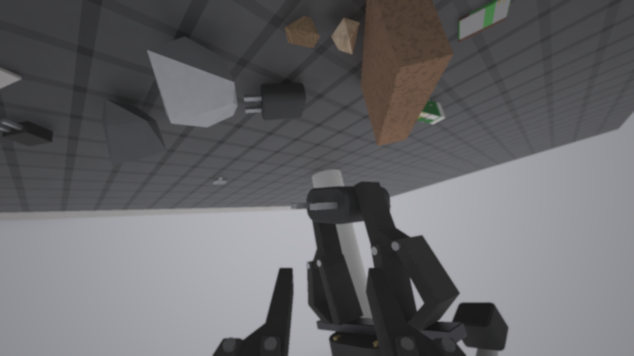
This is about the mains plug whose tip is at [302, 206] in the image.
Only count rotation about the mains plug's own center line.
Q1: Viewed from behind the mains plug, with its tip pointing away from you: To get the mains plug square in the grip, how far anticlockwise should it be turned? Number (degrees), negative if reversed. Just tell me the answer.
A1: -18.1
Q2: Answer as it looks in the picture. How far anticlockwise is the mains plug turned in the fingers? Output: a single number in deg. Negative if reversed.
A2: -18.1
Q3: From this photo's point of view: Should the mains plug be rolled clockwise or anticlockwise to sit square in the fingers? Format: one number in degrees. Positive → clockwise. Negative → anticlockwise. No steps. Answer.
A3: -18.1
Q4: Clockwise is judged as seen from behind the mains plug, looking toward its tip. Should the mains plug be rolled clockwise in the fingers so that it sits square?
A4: Yes
